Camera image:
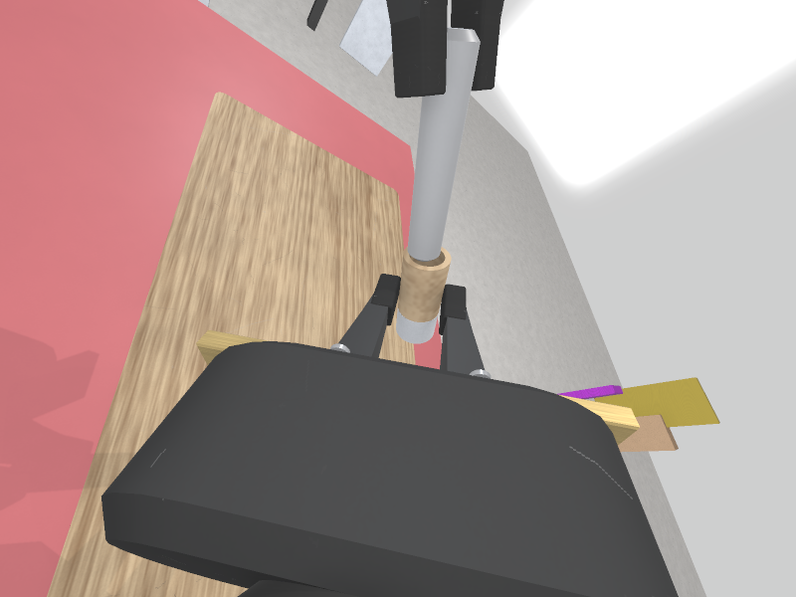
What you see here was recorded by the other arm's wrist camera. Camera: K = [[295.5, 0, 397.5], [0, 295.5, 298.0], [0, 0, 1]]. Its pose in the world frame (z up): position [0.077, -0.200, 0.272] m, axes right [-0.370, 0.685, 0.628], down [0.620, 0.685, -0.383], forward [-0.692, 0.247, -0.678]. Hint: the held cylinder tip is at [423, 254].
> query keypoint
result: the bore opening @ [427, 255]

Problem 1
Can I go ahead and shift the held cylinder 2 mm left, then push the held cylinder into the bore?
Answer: No. That move goes the wrong way. Move the held cylinder 2 mm right. Then slide it straight in.
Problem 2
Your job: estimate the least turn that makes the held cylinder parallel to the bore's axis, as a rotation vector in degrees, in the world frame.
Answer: [0, -1, 0]
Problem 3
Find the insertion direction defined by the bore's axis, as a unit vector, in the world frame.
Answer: [0.00, 0.62, -0.79]
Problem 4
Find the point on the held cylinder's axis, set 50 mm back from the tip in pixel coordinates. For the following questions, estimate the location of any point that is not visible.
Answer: [444, 102]
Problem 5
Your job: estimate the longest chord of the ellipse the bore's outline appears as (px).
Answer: 36 px
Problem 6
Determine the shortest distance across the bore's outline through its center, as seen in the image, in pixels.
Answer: 21 px
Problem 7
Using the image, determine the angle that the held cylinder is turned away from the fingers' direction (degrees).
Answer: 11 degrees
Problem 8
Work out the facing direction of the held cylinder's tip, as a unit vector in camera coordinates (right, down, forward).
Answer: [-0.06, 0.72, 0.69]
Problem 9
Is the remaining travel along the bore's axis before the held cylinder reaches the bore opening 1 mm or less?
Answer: Yes
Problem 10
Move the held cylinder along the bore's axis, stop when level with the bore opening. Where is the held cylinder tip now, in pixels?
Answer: [423, 255]
